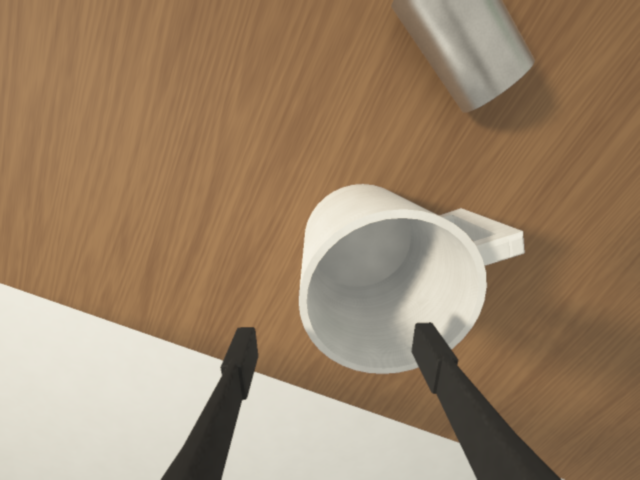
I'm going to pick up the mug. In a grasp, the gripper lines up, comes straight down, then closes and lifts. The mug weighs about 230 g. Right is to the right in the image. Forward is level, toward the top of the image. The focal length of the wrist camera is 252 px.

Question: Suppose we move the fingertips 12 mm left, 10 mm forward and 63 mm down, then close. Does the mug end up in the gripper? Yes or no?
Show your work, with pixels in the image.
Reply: Open fingertips: [258, 262] and [361, 260]
Their height above the table: 32 mm
Way in: clear.
The fingers overlap it by 55 mm from their tips.
Width at the pads: 4 mm
Once gripped, the pads press on it head-on.
Weight: about 230 g
Center of mass: [377, 255], 46 mm horizontally from the middle of where it's gripped
The pads can hold that.
Answer: Yes

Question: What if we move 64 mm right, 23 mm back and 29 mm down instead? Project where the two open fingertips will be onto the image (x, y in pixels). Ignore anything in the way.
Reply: [380, 336] and [496, 333]

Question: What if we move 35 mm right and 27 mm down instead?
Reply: [331, 306] and [456, 303]

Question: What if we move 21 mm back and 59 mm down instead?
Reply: [277, 305] and [377, 303]

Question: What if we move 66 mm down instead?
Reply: [277, 274] and [376, 271]

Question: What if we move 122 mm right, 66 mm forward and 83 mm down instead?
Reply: [454, 172] and [554, 170]

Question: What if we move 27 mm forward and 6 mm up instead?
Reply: [248, 294] and [426, 290]

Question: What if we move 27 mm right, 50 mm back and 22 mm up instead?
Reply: [320, 474] and [480, 467]

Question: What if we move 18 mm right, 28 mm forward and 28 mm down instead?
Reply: [299, 258] and [433, 255]
